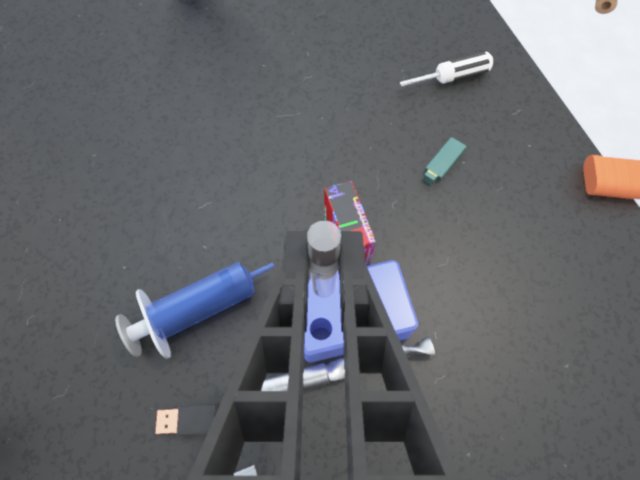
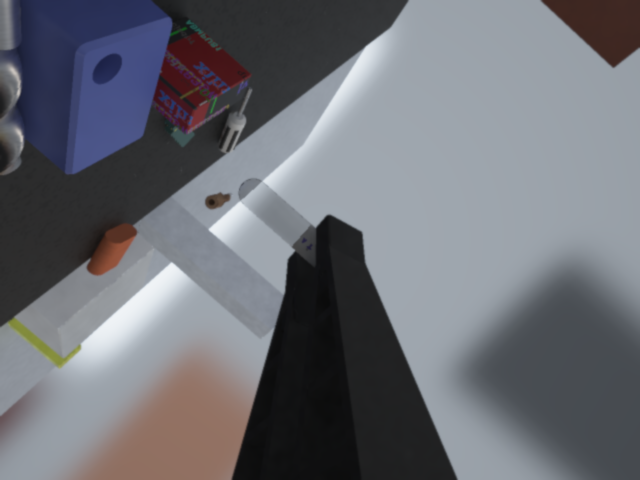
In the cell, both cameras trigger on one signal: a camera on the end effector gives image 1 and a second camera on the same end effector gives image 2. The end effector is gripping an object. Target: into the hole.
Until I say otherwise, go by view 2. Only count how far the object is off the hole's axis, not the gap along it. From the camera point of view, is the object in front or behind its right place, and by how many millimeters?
Behind, 4.6 mm
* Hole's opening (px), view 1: [321, 328]
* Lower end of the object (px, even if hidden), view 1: [324, 288]
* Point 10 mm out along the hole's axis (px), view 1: [320, 324]
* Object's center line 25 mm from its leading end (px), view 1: [324, 268]
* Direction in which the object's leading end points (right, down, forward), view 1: [0.00, 0.41, 0.91]
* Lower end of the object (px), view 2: [242, 183]
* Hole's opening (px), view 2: [107, 69]
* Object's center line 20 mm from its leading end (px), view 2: [285, 221]
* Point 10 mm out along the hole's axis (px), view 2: [130, 89]
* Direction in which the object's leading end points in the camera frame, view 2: [-0.75, -0.66, -0.04]
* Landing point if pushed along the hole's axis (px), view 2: [115, 71]
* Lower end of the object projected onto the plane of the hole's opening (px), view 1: [324, 321]
